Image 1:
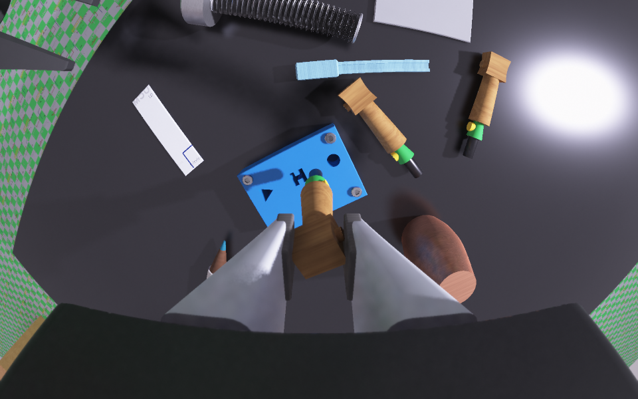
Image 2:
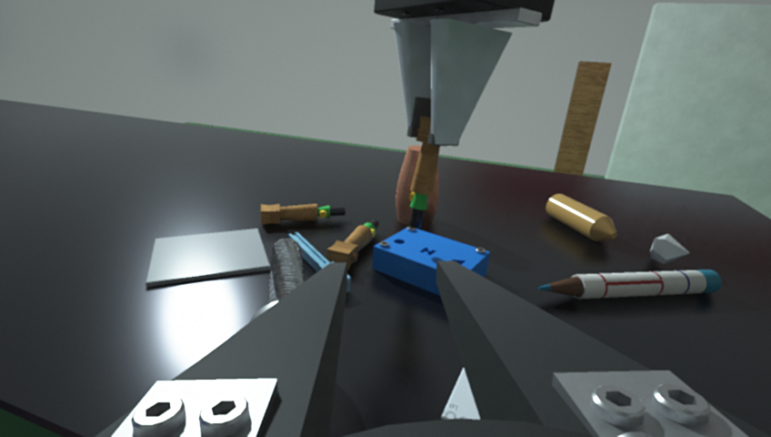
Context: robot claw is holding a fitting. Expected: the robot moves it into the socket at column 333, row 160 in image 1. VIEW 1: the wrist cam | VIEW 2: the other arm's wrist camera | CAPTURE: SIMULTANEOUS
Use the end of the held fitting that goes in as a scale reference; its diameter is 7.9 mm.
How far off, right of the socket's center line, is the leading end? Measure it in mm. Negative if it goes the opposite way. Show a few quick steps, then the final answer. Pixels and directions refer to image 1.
Leading end at x=315, y=174, socket at x=333, y=160
Gap along the axis ≈ 15.5 mm
Pushed straight in, it lands at x=315, y=168
Its miss has a component of 17.5 px left
Scale that way ≈ 1.63 px/mm
Offset = 17.5 / 1.63 = 10.7 mm
=> -10.7
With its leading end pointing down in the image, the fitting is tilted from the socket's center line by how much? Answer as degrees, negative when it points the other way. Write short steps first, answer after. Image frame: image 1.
Leading end at x=315, y=174
50 mm back along its center line: x=317, y=221
If it were straight, that would be at x=314, y=207
The difference has a component of 14.9 px down in the image
At about 2.2 px/mm, that's 14.9 / 2.2 = 6.8 mm
Its tail end leans asin(6.8 / 50) = 8° that way, so its leading end points up in the image
=> -8
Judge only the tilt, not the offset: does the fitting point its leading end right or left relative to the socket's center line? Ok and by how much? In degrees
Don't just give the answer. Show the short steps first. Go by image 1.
Leading end at x=315, y=174
50 mm back along its center line: x=317, y=221
If it were straight, that would be at x=314, y=207
The difference has a component of 3.1 px right
At about 2.4 px/mm, that's 3.1 / 2.4 = 1.3 mm
Its tail end leans asin(1.3 / 50) = 1° that way, so its leading end points left
=> 1° left
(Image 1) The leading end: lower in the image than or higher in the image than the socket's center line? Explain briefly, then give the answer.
Leading end at x=315, y=174, socket at x=333, y=160
Gap along the axis ≈ 15.5 mm
Pushed straight in, it lands at x=315, y=168
Its miss has a component of 7.7 px down in the image
Scale that way ≈ 1.58 px/mm
Offset = 7.7 / 1.58 = 4.9 mm
=> Lower
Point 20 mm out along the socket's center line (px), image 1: x=335, y=168
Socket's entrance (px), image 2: x=399, y=241
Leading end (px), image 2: x=414, y=226
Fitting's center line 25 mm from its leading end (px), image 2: x=421, y=192
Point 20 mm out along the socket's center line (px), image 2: x=401, y=216
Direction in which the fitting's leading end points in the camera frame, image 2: [-0.16, 0.94, 0.30]
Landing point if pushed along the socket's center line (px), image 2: x=412, y=246
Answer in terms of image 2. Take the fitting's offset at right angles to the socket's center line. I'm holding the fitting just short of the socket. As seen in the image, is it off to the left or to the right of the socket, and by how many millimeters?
To the right, 10.0 mm
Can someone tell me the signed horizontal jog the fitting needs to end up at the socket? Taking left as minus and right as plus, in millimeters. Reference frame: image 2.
-10.0 mm
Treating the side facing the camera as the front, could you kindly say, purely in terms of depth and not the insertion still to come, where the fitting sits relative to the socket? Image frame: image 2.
In front of it
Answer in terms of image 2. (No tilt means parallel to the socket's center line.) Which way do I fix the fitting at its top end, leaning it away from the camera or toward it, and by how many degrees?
Toward the camera, 6°
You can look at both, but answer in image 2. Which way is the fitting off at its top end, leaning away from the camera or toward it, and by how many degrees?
Away from the camera, 6°
